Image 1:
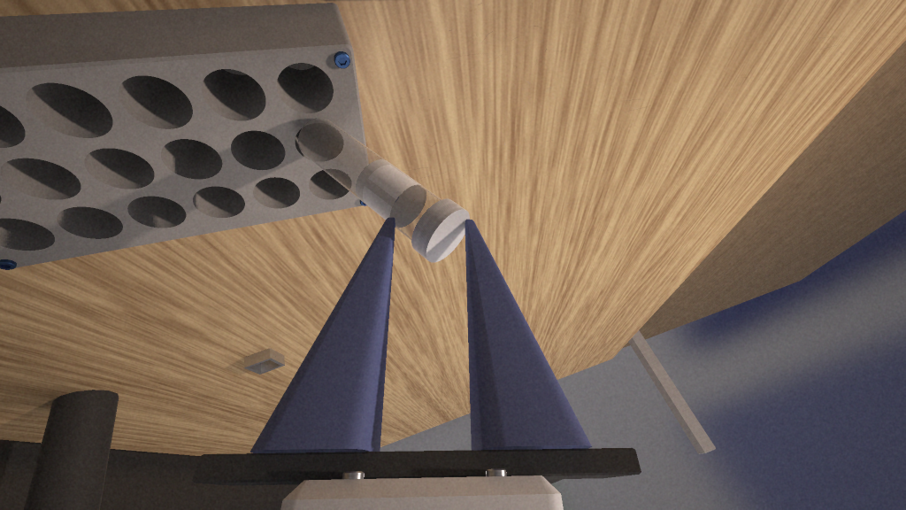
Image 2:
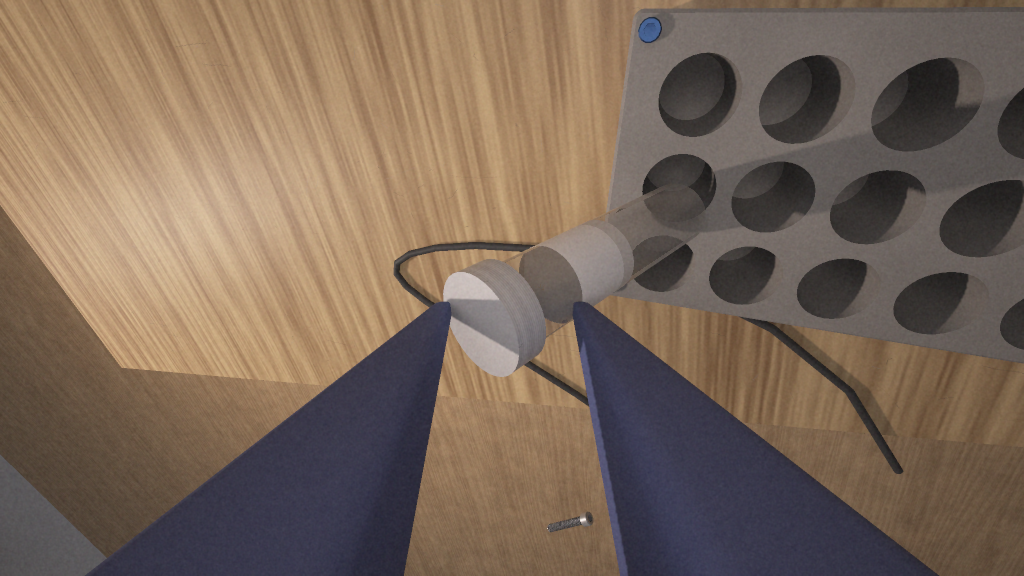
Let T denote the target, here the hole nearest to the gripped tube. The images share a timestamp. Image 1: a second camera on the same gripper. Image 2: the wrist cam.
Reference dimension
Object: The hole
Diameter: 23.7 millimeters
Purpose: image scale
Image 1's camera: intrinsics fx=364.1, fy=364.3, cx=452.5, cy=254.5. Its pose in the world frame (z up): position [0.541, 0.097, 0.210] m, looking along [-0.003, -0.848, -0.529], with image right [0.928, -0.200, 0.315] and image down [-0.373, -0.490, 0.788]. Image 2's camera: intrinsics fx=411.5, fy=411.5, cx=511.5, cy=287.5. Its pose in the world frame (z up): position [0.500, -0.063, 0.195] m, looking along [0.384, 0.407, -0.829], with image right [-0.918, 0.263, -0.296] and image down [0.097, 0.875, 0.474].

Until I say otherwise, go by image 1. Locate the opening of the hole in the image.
(319, 143)
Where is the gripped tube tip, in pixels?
(316, 137)
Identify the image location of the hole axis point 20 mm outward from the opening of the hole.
(324, 169)
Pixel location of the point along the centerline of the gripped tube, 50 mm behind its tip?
(383, 187)
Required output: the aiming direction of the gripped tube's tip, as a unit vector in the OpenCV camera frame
[-0.73, -0.56, 0.39]
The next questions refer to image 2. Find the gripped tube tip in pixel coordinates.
(676, 213)
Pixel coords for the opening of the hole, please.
(678, 189)
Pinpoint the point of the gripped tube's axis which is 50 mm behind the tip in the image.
(588, 263)
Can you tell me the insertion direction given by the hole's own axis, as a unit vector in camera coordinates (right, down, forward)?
[0.30, -0.47, 0.83]
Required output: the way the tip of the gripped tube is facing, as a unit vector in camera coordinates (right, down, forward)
[0.71, -0.38, 0.59]
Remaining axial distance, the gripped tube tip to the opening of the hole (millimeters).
5 mm
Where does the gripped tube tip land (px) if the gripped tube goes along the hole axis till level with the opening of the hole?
(675, 209)
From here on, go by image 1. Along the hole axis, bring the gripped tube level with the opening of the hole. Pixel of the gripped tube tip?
(315, 131)
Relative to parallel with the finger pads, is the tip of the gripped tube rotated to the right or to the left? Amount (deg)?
Left, 45.6°
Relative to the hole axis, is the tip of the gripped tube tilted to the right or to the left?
Left
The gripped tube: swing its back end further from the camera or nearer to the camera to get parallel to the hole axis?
Further
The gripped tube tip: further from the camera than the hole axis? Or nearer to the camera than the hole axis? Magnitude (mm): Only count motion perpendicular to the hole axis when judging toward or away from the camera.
Nearer, 7 mm
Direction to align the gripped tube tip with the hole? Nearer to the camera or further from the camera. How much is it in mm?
Further, 7 mm
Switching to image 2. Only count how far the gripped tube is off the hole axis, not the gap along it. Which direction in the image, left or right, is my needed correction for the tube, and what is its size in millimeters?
Right, 2 mm
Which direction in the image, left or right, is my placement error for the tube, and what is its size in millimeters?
Left, 2 mm
